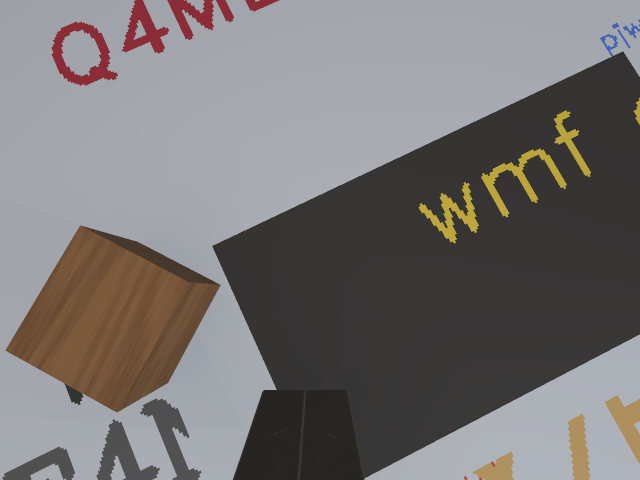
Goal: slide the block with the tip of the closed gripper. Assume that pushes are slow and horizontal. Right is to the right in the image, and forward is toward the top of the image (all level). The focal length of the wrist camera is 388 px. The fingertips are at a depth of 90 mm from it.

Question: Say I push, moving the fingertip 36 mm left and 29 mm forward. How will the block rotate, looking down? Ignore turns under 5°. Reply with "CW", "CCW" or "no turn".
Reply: CCW

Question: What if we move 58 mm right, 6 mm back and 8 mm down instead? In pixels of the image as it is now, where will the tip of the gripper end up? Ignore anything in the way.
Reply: [539, 449]

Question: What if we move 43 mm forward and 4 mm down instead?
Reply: [307, 254]

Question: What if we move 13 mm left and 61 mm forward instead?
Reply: [256, 180]

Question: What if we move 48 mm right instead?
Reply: [510, 435]
